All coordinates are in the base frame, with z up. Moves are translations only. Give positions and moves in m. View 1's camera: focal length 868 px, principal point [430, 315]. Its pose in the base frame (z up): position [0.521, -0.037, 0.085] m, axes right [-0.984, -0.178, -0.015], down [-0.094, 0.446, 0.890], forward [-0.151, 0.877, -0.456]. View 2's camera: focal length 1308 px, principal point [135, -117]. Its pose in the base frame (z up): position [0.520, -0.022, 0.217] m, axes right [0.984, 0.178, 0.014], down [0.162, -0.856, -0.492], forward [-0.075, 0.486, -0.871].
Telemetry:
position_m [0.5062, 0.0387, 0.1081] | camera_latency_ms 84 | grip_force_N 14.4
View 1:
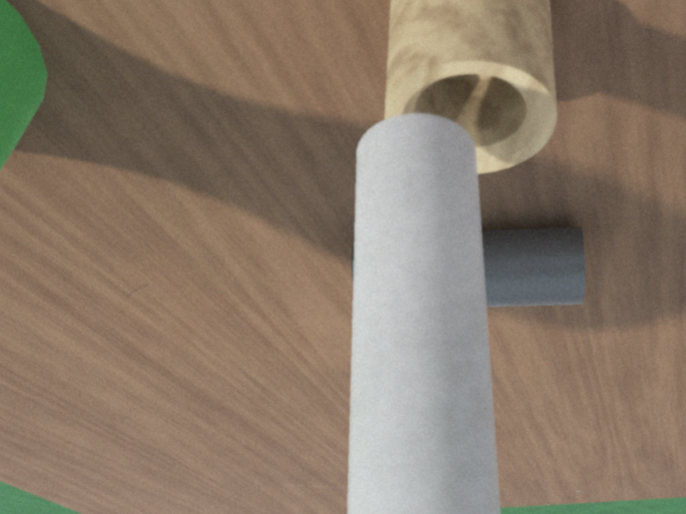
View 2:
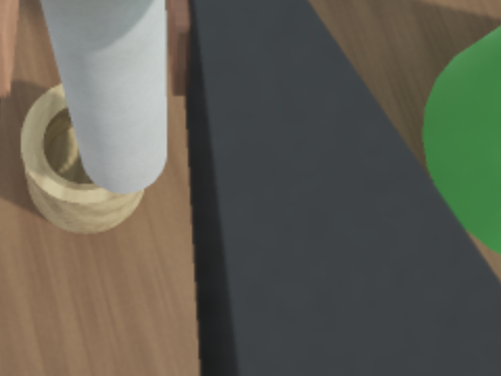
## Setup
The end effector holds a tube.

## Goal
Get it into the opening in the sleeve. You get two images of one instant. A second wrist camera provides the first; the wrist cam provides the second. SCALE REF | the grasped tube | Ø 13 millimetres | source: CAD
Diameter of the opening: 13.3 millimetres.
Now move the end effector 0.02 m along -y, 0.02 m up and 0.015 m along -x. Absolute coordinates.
[0.4912, 0.0187, 0.1281]
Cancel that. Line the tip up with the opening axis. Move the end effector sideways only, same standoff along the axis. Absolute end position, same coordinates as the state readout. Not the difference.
[0.4994, 0.0419, 0.1081]
